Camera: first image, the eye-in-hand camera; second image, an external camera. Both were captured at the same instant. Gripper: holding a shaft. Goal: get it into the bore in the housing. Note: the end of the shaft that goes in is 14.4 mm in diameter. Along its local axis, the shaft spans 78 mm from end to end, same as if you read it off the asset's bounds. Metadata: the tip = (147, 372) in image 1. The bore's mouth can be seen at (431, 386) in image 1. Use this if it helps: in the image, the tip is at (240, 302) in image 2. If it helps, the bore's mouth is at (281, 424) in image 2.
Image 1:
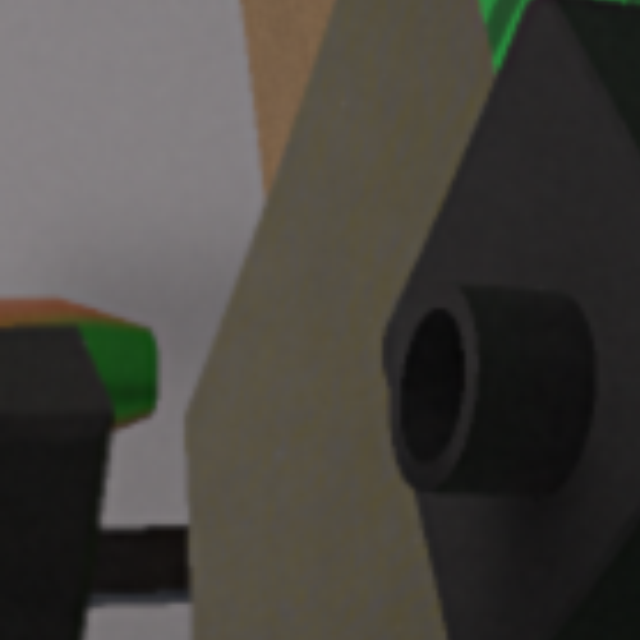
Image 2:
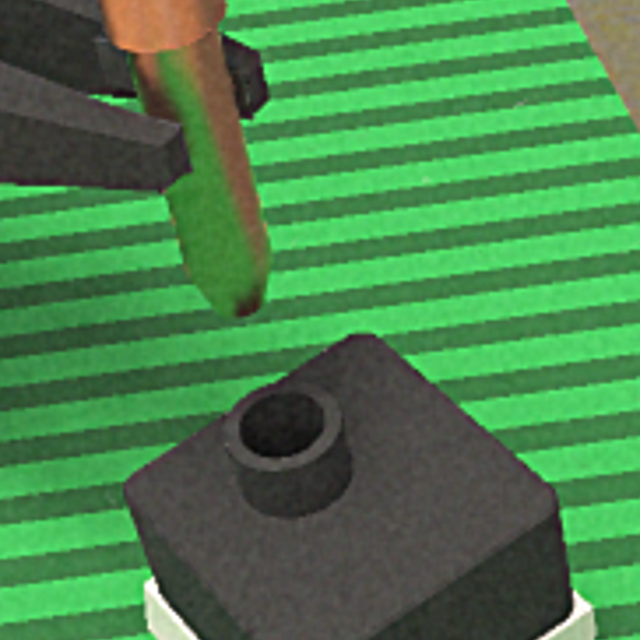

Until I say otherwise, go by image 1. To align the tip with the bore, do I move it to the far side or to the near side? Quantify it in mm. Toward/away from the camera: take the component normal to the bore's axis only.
2 mm to the far side
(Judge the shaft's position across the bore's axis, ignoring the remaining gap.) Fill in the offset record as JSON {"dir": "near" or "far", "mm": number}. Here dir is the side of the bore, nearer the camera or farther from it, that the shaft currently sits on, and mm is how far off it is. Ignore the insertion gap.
{"dir": "near", "mm": 2}
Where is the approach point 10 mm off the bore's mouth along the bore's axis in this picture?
(337, 378)
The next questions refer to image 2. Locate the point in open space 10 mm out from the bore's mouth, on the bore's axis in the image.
(270, 385)
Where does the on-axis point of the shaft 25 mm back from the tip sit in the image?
(207, 177)
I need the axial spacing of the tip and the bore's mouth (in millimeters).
29
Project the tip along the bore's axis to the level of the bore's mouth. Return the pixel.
(273, 420)
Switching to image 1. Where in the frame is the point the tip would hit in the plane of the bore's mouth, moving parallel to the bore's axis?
(437, 396)
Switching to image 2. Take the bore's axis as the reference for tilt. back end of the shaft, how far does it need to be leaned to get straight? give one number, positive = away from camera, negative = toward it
-8°
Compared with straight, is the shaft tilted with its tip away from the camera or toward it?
It's tilted with its tip toward the camera.
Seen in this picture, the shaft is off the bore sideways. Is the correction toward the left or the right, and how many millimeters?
Toward the right, 1 mm
